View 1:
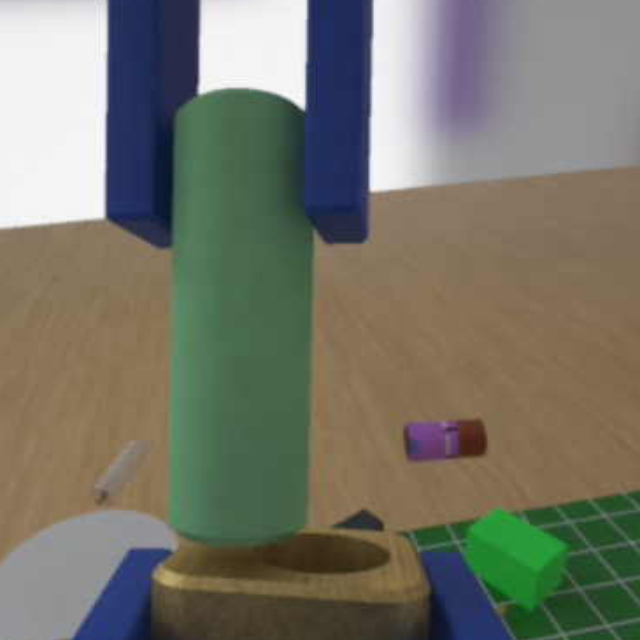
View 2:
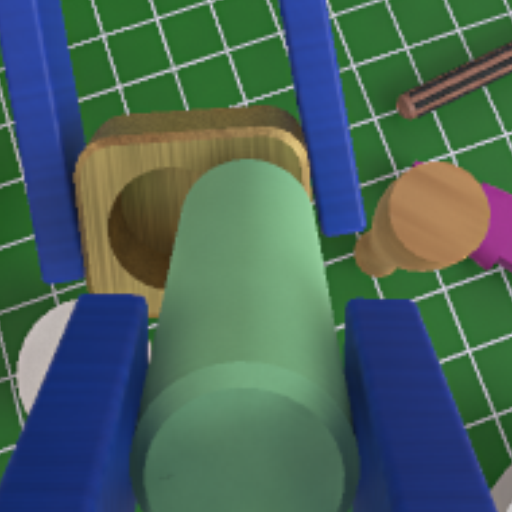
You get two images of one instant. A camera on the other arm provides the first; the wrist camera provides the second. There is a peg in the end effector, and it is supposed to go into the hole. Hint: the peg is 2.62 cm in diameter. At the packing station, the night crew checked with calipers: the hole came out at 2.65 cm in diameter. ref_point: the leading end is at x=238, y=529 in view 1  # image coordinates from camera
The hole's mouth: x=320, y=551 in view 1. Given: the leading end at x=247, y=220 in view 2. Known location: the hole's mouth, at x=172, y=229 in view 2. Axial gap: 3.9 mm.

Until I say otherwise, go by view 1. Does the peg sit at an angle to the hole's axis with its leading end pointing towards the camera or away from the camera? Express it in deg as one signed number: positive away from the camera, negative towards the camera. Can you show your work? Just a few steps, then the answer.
If it were straight, the peg would be seen about 76° from end-on
It's seen about 76° from end-on
Its tail end leans 76 - 76 = 0°
So: 0
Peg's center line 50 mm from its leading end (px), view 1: x=243, y=263
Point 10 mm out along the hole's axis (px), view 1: x=322, y=499
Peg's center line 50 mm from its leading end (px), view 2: x=245, y=352
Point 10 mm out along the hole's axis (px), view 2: x=167, y=250
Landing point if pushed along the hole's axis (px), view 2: x=247, y=212
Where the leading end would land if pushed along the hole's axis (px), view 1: x=237, y=550
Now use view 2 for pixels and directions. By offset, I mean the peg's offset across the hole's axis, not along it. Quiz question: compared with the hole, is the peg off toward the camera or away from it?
Toward it
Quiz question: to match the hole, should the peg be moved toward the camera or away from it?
Away from it
